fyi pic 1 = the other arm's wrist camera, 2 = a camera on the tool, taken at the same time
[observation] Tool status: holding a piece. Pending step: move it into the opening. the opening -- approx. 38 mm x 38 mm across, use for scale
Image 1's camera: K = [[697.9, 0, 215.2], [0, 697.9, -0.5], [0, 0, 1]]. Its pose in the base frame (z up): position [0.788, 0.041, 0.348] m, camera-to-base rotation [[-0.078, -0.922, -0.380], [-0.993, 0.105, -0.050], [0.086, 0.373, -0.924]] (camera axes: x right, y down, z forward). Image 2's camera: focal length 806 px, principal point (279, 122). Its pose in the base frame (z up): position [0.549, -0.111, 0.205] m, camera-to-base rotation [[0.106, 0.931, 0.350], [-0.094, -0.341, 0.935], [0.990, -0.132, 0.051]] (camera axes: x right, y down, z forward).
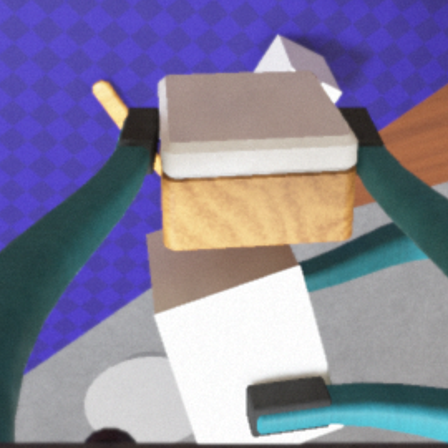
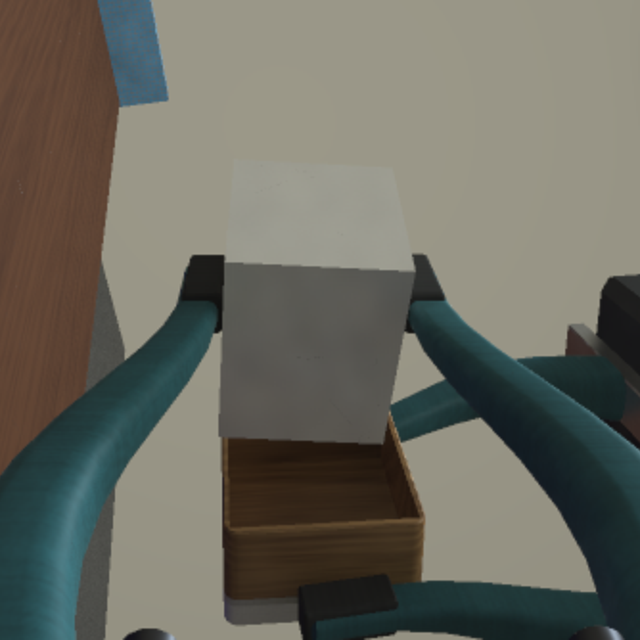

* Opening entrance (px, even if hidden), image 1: (247, 195)
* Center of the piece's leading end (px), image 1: (216, 248)
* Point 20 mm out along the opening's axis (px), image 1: (246, 267)
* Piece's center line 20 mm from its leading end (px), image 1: (236, 315)
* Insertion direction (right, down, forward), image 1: [0.00, -0.96, -0.26]
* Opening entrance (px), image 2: (314, 459)
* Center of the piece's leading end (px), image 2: (299, 377)
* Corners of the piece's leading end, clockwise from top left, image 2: (227, 319), (367, 326), (383, 444), (218, 437)
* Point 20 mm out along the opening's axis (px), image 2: (315, 379)
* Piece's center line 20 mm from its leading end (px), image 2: (306, 309)
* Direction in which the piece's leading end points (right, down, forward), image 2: [-0.06, 0.87, 0.49]
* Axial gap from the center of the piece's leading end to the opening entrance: 16 mm
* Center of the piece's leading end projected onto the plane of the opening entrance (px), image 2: (298, 439)
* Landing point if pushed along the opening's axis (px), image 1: (216, 190)
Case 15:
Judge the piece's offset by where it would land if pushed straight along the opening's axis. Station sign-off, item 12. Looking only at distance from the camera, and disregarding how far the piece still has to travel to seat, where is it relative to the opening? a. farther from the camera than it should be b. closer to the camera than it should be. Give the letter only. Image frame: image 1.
a
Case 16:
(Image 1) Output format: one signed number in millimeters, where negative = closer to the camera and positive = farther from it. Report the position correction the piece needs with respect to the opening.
-2
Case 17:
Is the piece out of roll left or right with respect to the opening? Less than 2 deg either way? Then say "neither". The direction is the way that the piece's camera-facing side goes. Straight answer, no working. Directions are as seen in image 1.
Right
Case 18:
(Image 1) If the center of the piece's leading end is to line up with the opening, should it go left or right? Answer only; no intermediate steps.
Right
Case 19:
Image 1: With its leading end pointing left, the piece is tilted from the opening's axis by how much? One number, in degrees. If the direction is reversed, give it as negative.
+15
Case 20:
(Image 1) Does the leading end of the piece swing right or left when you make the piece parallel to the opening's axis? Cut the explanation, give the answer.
Right
